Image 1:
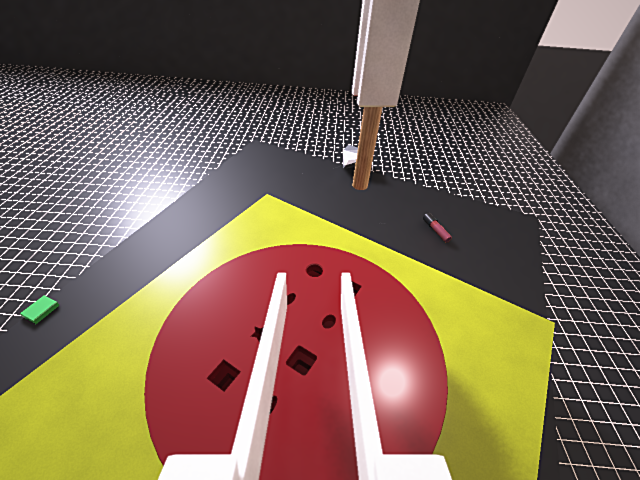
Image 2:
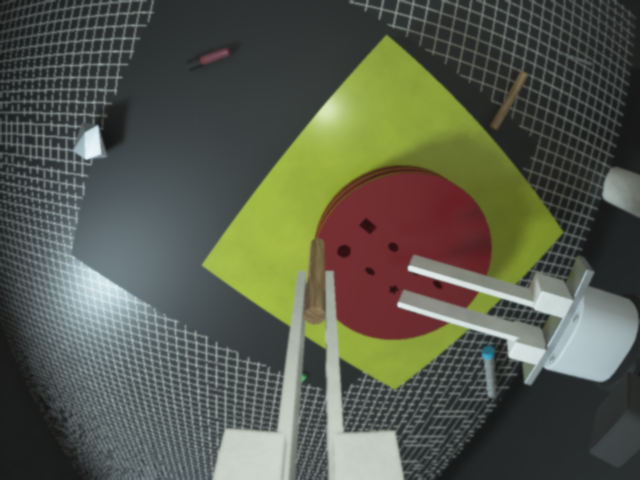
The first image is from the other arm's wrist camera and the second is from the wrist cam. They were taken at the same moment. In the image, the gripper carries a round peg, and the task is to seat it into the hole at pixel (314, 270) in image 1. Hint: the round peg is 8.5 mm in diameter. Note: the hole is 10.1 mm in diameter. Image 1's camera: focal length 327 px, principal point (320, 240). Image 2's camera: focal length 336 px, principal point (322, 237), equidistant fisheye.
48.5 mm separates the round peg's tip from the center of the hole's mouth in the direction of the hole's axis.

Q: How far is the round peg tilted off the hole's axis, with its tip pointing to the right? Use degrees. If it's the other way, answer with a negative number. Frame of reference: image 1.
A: 0
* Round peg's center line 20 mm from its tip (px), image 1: (365, 153)
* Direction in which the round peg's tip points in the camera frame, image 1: [-0.05, 0.71, 0.70]
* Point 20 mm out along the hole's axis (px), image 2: (346, 263)
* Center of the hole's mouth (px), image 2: (344, 251)
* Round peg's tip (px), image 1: (360, 185)
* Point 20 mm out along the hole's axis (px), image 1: (316, 247)
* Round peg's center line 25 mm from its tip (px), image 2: (316, 264)
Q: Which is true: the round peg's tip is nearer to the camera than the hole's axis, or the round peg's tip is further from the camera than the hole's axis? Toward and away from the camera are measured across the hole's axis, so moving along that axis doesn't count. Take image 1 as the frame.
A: Further
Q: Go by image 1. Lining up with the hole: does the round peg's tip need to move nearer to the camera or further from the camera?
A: Nearer
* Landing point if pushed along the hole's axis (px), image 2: (318, 218)
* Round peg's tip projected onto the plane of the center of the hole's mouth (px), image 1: (350, 246)
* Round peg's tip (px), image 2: (317, 245)
